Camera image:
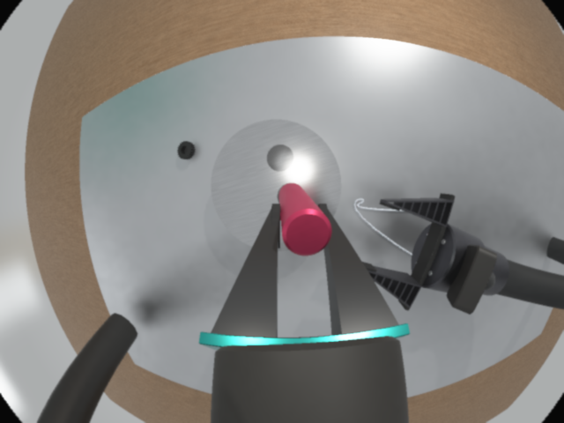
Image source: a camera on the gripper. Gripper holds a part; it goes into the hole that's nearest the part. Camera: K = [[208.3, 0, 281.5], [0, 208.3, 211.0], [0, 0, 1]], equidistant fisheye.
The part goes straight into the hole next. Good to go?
Not yet. Tilt the part's back end 10° to the left and 6° toward the top of the picture, pivoting on its tip. Shift the part 2 mm to the left and 3 mm toward the bottom of the picture. Then push it straight in.
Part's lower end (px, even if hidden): (291, 195)
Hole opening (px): (290, 196)
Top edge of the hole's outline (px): (290, 182)
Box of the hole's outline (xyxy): [277, 182, 304, 210]
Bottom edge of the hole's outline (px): (290, 210)
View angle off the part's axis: 11°
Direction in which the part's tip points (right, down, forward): [-0.03, -0.26, 0.97]
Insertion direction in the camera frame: [0.14, -0.15, 0.98]

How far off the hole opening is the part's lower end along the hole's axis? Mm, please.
Hard to tell from nearly end-on: about 3 to 26 mm. A look from the side would settle it.
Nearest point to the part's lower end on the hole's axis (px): (289, 197)
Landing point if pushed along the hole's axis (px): (292, 194)
